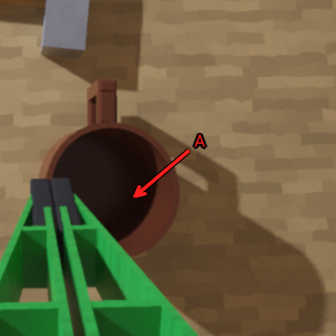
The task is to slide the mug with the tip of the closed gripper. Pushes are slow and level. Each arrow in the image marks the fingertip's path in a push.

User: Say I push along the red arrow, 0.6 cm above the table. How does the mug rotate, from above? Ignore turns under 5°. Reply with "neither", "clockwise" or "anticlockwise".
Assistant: clockwise
